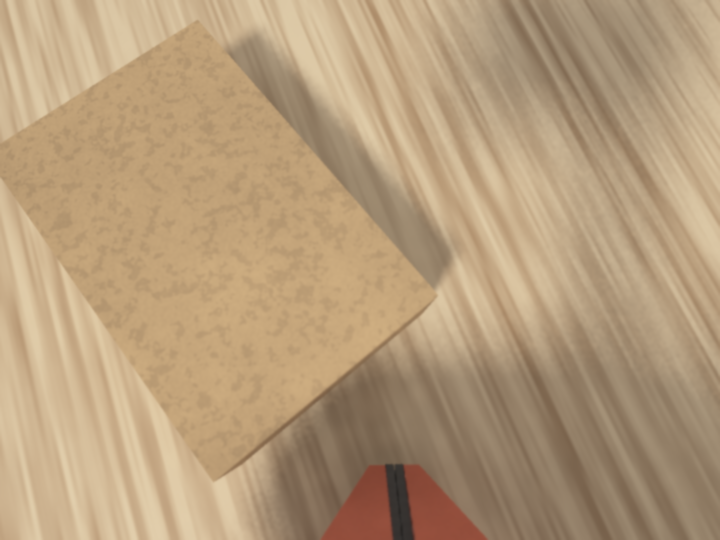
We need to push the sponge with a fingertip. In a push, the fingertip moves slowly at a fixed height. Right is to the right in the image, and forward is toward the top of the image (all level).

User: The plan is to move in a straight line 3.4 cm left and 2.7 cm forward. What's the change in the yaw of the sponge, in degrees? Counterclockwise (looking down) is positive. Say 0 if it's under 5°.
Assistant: -10

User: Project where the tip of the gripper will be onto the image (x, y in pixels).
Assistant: [256, 374]
